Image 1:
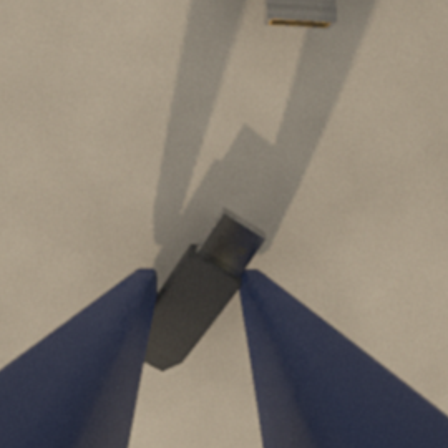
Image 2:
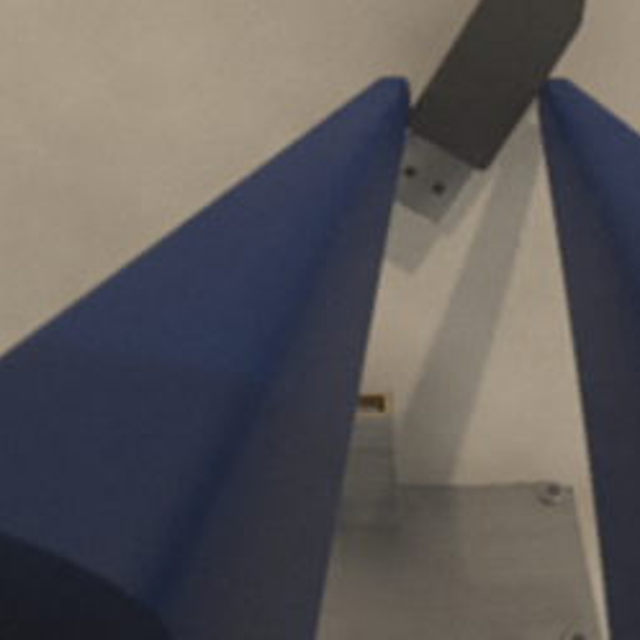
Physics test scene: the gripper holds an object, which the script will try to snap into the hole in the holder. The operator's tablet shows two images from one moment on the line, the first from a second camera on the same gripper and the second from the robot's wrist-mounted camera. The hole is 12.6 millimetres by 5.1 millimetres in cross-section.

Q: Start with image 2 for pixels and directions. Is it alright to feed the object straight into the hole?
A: Not yet. Tilt the object's rear end 32 deg left, pivoting on its tip. Twist it 3 deg counterclockwise, as seen from its rear end. Move the object 0.0118 m left. Then push it straight in.
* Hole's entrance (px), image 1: (299, 23)
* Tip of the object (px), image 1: (245, 222)
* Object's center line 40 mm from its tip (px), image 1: (158, 344)
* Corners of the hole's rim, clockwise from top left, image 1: (272, 19), (329, 22), (324, 27), (270, 24)
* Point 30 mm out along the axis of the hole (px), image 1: (299, 156)
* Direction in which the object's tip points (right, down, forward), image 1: [0.52, -0.80, -0.31]
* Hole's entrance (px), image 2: (353, 403)
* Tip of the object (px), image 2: (406, 202)
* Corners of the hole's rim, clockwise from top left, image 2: (323, 393), (386, 395), (385, 413), (319, 410)
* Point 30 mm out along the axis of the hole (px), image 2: (341, 282)
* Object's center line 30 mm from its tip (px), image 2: (506, 48)
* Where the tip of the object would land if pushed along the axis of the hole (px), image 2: (413, 401)
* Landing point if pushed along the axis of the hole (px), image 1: (246, 22)
